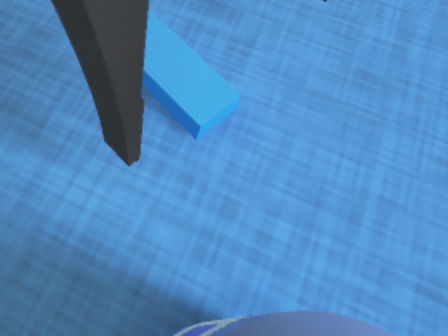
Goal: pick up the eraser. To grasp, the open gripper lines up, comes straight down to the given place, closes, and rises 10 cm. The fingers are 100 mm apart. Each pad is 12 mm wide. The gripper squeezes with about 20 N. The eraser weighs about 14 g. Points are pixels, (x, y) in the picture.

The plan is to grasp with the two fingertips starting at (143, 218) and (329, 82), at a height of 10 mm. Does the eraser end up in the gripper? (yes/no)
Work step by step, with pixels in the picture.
Way in: clear.
Between the pads: nothing. They close 9 mm to the side of it.
Answer: no
